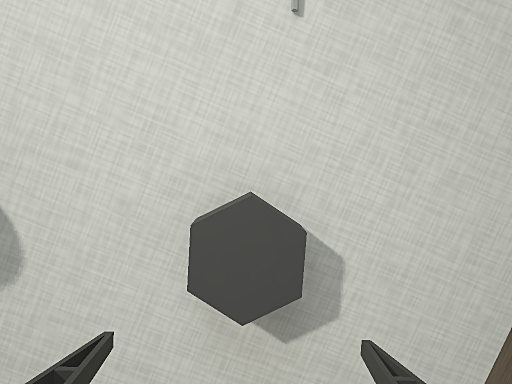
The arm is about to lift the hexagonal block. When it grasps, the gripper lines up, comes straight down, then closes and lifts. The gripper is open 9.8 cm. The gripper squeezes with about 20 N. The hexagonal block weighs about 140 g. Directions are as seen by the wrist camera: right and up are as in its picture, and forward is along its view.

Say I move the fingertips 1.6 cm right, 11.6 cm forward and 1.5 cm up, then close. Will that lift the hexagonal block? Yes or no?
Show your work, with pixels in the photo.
Open fingertips: (199, 253) and (337, 258)
Their height above the table: 1.8 cm
Way in: a finger hits the hexagonal block at (196, 262).
Answer: No
